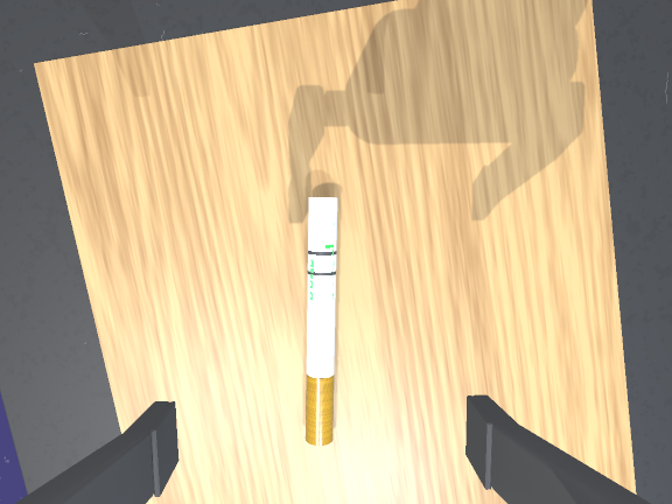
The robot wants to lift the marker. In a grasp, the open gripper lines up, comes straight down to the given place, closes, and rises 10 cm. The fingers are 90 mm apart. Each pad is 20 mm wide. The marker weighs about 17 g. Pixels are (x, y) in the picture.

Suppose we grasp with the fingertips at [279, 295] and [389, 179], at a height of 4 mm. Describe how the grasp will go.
It's held firmly, and lifts cleanly.
